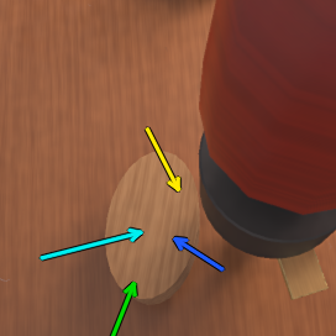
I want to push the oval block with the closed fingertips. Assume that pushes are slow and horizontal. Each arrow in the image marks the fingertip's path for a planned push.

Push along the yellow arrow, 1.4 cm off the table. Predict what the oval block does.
It slides, and turns clockwise by about 15° (seen from above).
